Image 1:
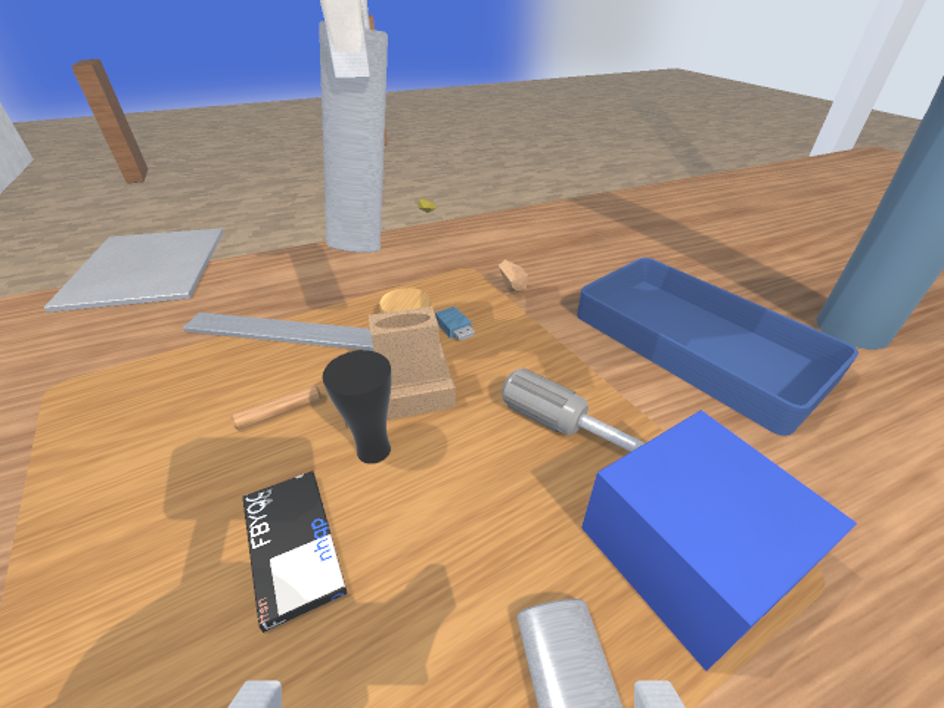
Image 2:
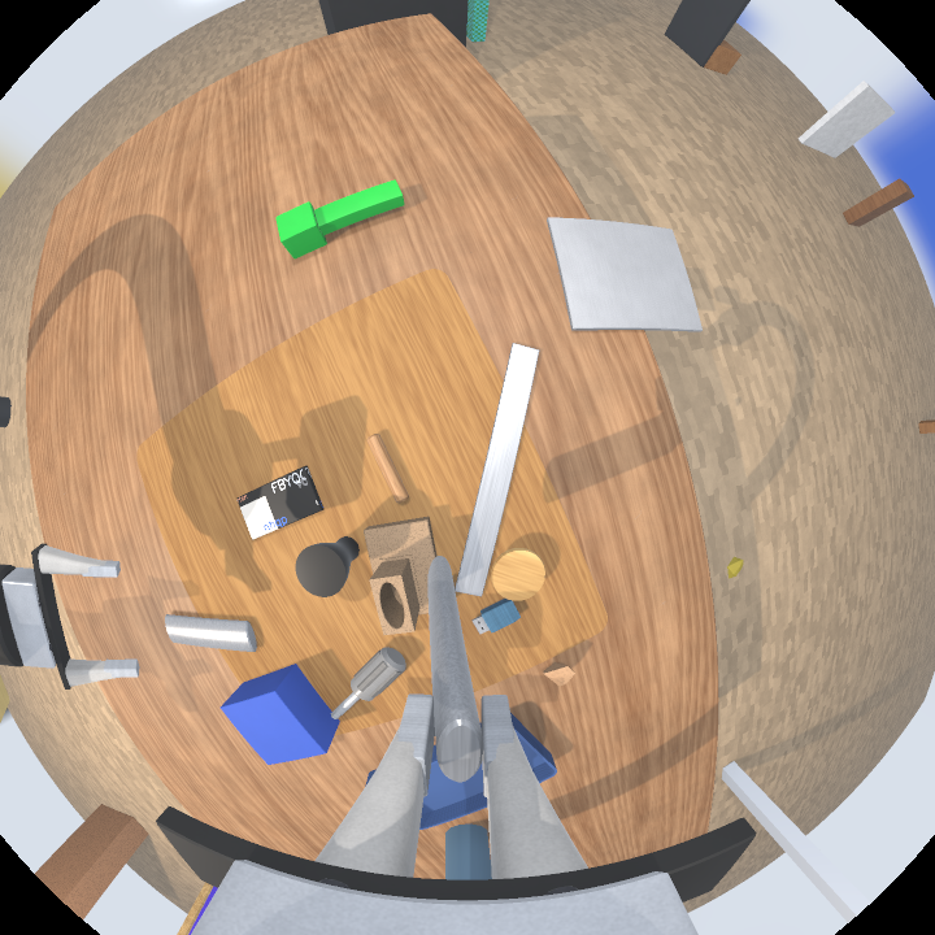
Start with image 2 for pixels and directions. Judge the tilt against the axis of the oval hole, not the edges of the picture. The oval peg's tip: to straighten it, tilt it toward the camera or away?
Away, by 7°.

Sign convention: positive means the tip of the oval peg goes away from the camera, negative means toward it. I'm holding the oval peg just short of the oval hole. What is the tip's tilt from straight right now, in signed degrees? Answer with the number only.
-7

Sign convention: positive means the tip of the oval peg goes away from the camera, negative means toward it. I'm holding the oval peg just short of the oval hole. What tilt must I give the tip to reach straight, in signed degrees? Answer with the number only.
7

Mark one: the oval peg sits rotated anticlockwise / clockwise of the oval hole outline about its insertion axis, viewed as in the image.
clockwise

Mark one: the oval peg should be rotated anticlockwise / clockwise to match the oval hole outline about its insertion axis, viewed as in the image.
anticlockwise

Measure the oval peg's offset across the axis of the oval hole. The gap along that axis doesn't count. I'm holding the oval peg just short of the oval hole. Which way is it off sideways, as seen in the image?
Right.

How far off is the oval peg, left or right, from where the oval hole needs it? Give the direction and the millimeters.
22.3 mm right

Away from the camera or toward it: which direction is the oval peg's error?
Toward the camera.

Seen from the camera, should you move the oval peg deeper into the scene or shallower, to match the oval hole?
Deeper

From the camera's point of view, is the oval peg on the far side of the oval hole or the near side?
The near side

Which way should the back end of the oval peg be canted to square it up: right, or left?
It should be canted left.
